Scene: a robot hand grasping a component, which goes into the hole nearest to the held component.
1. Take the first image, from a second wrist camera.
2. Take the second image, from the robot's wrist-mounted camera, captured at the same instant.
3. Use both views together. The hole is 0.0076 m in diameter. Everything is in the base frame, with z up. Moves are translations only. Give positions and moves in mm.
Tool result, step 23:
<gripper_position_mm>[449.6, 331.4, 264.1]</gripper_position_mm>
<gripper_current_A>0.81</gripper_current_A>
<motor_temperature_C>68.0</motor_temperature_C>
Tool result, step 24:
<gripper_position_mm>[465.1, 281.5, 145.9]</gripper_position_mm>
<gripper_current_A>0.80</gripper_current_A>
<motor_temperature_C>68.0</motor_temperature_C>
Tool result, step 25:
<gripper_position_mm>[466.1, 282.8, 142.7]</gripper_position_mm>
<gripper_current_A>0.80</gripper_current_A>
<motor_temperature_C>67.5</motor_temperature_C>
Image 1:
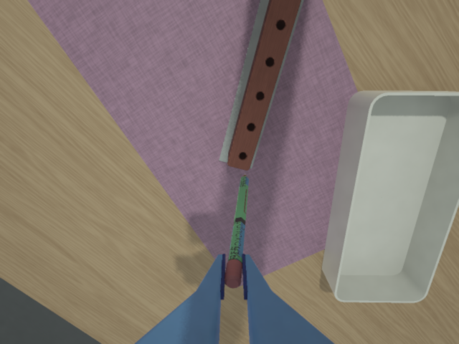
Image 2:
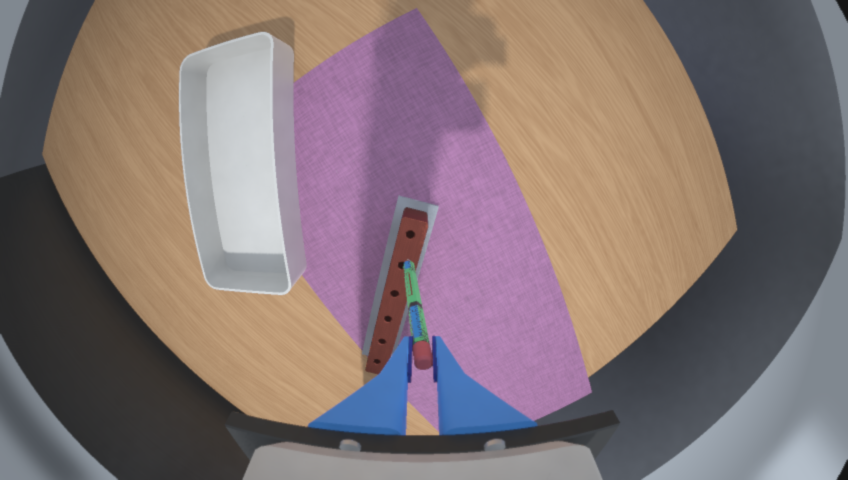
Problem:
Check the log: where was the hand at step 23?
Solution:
[449.6, 331.4, 264.1]
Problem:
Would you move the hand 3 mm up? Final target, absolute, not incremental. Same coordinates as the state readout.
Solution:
[466.1, 282.8, 145.7]
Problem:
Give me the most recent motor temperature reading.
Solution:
67.5 C
